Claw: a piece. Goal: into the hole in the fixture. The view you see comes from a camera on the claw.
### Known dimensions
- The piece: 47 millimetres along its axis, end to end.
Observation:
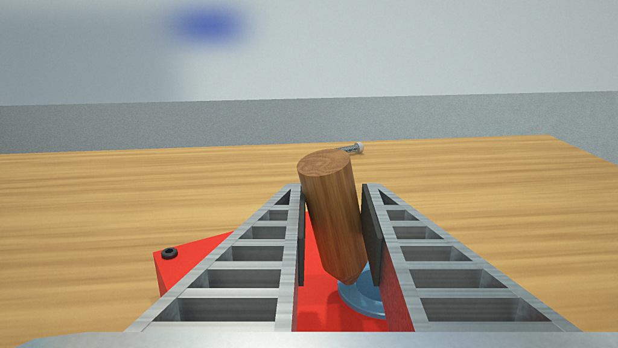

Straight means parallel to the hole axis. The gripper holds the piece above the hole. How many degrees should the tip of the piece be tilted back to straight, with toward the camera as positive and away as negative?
+9°

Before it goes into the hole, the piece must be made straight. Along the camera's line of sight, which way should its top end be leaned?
Away from the camera

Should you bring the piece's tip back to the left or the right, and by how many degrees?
The left, 11°

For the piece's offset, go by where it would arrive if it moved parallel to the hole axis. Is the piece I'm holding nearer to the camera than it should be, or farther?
It's nearer than it should be.

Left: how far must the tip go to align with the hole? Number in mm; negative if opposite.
-11
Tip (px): (349, 279)
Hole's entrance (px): (382, 283)
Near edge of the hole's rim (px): (382, 300)
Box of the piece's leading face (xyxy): [342, 274, 356, 285]
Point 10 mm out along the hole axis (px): (384, 258)
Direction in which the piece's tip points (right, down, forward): [0.21, 0.85, 0.48]
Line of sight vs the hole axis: 53°
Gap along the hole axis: 2 mm
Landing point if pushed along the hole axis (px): (349, 284)
